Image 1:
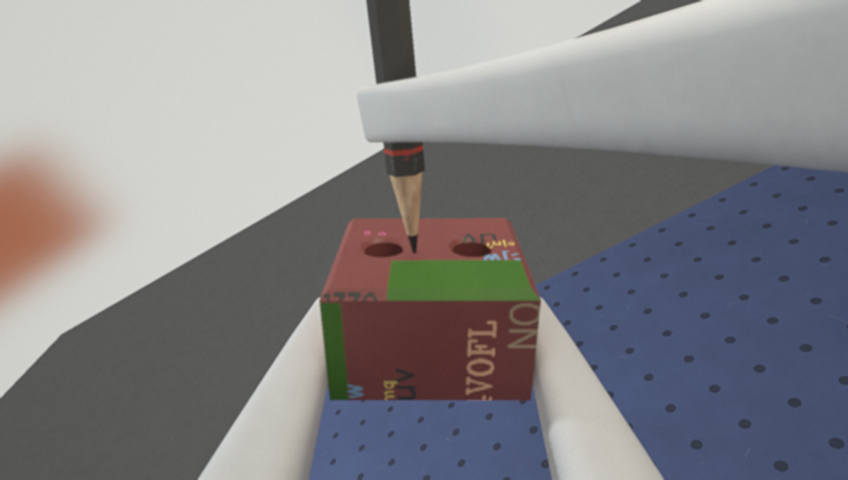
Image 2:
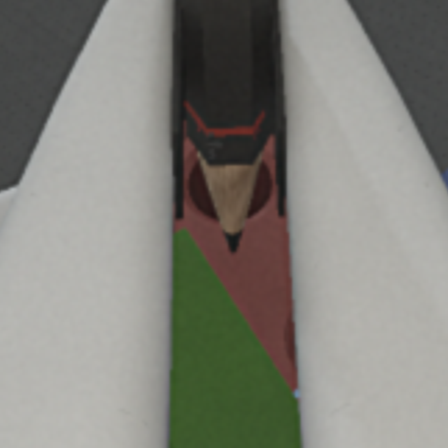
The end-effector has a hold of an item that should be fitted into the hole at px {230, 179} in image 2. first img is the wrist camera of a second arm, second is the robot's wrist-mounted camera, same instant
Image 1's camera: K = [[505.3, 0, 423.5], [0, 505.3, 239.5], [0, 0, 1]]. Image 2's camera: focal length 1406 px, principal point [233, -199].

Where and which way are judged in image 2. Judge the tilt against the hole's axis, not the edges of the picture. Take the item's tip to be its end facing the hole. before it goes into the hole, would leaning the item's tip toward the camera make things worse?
yes
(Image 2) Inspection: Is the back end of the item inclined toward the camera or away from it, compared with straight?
The back end is inclined 5° away from the camera.
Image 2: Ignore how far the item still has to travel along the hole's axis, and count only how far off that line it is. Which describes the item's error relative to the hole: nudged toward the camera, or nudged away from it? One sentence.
It's nudged toward the camera.
